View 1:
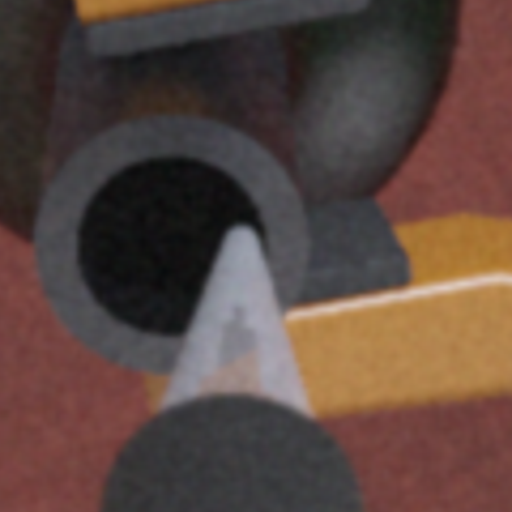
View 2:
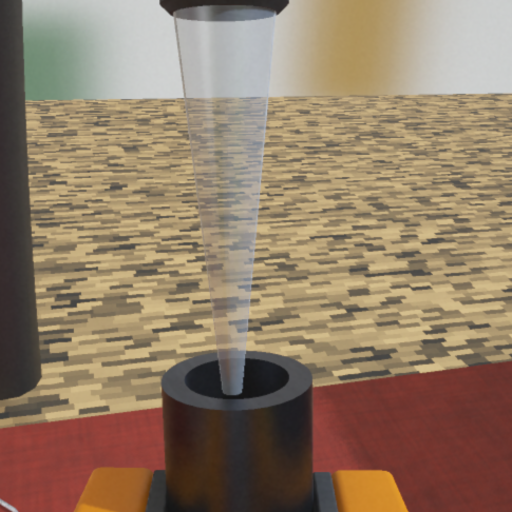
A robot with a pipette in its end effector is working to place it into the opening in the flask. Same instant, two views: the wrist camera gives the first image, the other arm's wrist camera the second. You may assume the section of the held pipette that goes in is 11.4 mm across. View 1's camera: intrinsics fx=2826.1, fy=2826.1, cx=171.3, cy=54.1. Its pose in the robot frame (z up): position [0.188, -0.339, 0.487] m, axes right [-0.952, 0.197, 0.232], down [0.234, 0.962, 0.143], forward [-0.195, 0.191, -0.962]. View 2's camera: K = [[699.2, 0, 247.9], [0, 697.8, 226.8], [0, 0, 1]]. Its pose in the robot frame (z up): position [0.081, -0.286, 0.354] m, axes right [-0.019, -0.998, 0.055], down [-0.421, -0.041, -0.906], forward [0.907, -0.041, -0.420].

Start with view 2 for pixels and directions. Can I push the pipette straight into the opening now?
Not yet. Move the pipette 5 mm to the far side. Then guide it straight in.
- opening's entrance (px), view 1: [171, 246]
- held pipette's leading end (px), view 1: [241, 243]
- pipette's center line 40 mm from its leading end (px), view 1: [233, 477]
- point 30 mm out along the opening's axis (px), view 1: [171, 413]
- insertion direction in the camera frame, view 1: [0.00, -0.26, 0.96]
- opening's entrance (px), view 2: [236, 377]
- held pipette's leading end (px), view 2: [232, 391]
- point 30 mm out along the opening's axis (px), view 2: [230, 139]
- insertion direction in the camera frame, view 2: [0.02, 0.98, 0.18]
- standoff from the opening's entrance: 0 mm
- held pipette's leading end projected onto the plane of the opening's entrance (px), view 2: [232, 393]
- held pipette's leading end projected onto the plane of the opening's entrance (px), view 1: [241, 242]

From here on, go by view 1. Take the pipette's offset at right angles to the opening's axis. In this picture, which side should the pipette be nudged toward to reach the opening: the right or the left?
It should be nudged toward the left.
